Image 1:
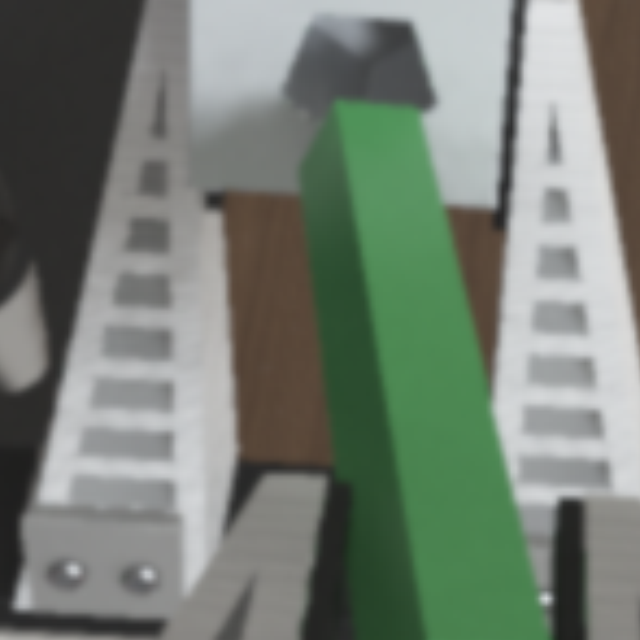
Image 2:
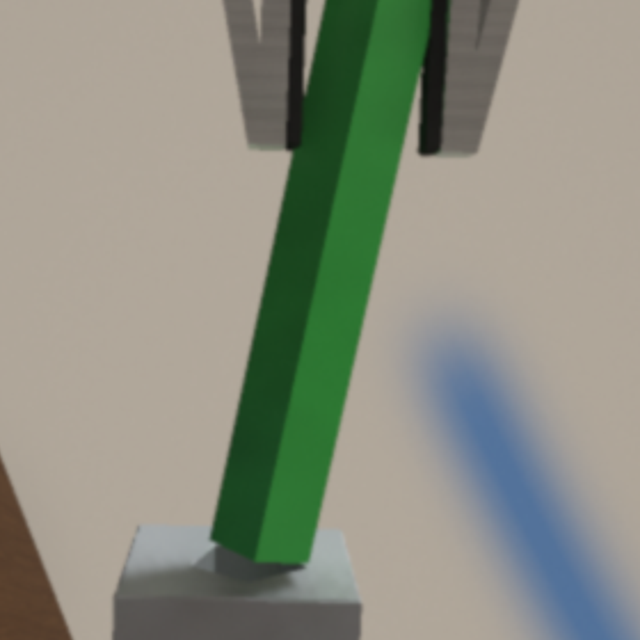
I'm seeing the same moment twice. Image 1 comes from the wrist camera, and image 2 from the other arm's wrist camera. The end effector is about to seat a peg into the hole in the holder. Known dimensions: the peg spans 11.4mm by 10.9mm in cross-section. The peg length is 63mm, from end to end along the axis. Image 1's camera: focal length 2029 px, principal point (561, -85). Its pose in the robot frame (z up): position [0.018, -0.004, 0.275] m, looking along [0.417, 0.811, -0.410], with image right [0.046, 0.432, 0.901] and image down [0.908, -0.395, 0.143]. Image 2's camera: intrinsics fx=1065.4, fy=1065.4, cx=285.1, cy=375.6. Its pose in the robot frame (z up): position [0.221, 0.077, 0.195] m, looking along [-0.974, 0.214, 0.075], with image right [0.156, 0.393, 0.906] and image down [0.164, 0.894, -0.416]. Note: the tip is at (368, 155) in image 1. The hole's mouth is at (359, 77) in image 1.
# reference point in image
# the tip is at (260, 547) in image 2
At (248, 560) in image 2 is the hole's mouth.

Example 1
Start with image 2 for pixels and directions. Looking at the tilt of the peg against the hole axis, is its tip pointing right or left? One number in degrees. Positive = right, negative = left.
-10
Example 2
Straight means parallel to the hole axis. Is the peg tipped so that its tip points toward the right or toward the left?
Its tip points toward the left.
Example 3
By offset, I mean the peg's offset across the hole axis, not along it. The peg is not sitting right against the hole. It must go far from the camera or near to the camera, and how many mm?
Far from the camera, by 5.4 mm.
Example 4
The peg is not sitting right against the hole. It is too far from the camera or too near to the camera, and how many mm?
Too near to the camera, by 5.4 mm.
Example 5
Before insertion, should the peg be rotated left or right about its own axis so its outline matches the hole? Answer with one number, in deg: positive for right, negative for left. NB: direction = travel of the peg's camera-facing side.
7
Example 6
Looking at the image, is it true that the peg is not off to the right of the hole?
No
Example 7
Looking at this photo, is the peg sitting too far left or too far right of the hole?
It's sitting too far right.
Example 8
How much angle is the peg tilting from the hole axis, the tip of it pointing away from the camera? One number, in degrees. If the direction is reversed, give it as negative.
-2
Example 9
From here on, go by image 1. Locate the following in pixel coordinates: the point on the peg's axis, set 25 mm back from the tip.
(400, 324)
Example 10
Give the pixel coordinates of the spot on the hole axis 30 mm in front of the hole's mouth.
(320, 284)
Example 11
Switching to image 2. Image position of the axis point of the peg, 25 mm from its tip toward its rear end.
(308, 332)
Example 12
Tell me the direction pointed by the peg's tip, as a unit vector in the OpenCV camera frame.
[-0.21, 0.97, 0.11]
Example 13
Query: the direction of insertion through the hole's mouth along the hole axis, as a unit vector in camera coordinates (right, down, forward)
[-0.04, 0.99, 0.16]
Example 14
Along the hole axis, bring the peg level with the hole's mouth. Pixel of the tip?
(259, 576)
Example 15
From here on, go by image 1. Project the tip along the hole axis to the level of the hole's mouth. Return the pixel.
(371, 134)
